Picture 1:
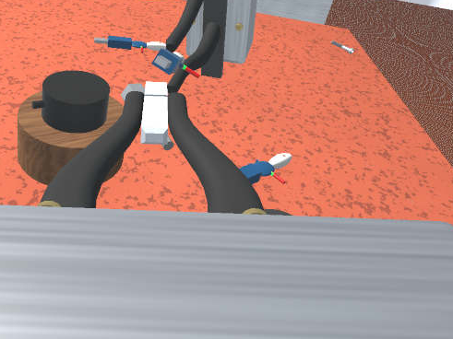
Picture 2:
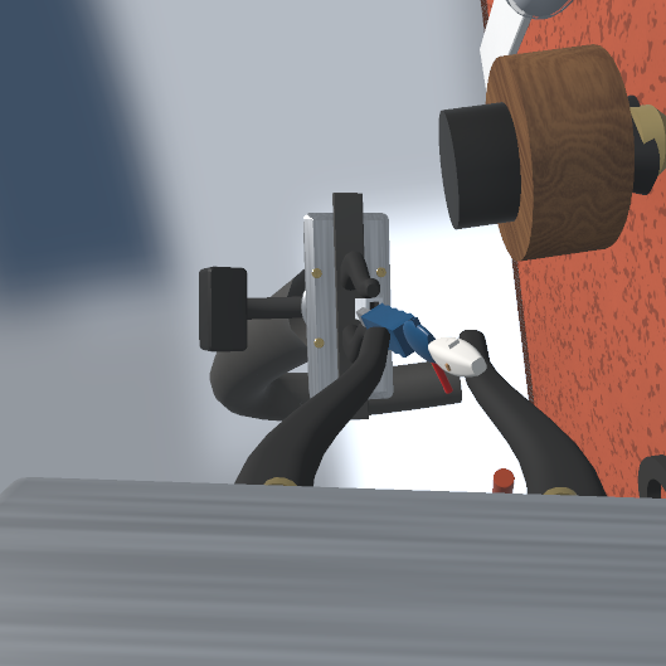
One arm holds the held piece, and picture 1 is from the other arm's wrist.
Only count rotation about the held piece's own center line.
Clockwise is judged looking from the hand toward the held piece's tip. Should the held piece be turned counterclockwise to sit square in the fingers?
No
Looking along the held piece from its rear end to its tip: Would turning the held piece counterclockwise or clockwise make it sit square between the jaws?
Clockwise
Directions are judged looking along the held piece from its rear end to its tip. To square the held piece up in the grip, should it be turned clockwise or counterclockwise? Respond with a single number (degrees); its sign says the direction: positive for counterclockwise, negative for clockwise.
-29
